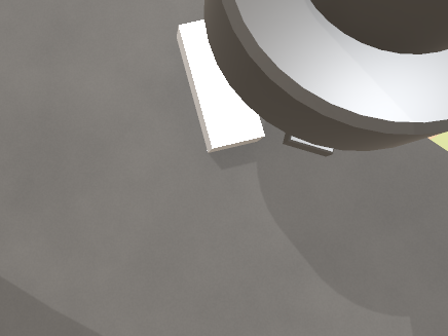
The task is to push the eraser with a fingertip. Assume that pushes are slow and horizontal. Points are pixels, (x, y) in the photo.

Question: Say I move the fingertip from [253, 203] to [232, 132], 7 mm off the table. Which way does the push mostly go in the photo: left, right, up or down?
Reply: up

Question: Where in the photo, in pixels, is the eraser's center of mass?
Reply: [218, 83]

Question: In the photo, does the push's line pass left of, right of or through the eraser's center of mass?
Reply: Through it

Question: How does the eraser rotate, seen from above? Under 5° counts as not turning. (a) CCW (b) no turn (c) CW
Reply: b
